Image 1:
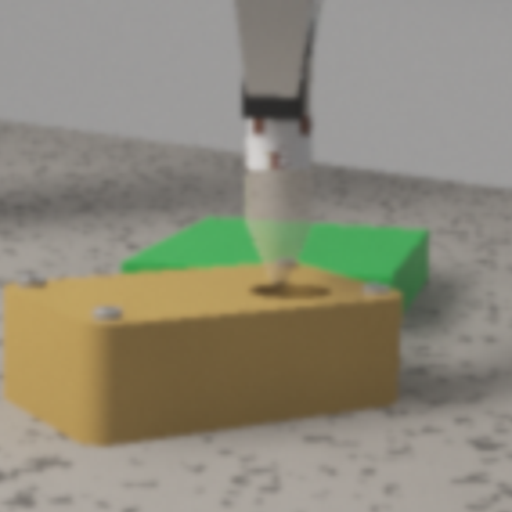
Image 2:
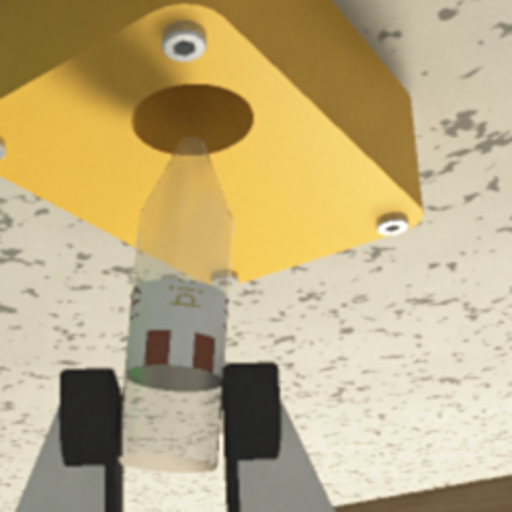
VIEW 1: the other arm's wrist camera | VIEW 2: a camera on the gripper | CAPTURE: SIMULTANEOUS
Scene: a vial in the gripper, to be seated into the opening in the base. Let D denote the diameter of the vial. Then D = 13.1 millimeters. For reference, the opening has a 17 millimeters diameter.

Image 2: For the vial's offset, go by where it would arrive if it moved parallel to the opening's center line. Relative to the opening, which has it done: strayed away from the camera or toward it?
away

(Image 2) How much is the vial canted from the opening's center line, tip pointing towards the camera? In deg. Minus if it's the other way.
2

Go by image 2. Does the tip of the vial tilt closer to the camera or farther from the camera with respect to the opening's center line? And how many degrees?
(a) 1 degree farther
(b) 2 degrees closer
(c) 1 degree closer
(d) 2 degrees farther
b

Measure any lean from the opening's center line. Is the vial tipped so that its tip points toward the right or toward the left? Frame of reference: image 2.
Its tip points toward the right.

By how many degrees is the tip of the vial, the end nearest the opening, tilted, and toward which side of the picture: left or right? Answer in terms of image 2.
6° to the right

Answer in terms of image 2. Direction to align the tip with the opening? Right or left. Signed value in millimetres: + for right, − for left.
0.1
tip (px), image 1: [279, 282]
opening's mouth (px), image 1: [290, 291]
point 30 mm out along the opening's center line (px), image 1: [295, 145]
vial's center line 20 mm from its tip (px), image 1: [280, 184]
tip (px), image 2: [192, 143]
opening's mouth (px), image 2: [192, 122]
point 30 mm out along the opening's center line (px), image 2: [200, 325]
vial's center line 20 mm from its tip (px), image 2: [182, 276]
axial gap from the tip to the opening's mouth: 1.7 mm
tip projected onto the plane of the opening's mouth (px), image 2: [192, 132]
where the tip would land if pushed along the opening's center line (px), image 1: [279, 290]
